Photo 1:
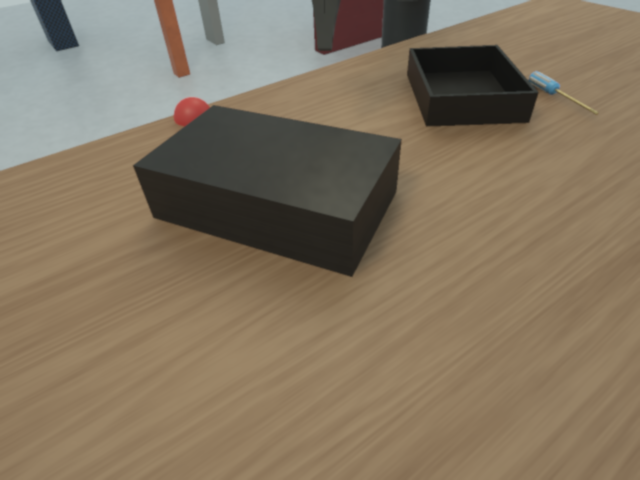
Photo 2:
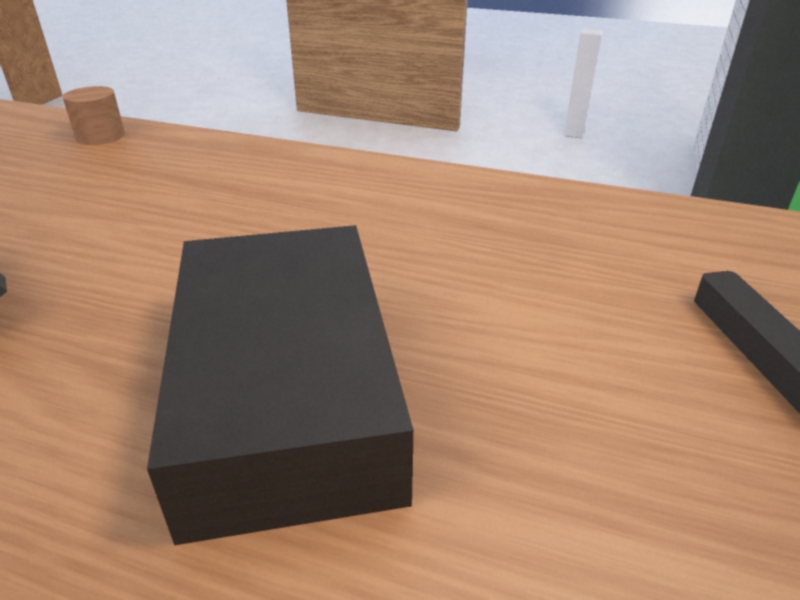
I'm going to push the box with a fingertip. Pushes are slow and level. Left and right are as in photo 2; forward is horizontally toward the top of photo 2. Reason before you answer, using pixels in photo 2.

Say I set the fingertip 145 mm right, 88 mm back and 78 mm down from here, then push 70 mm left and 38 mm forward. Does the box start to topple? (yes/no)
Center of mass: [282, 355]
Path: [294, 551] to [162, 480]
The push is 15 mm up, and the edge of the base is 111 mm past the center of mass.
Tipping takes table friction over about 7.4, and most tables have less.
Answer: no
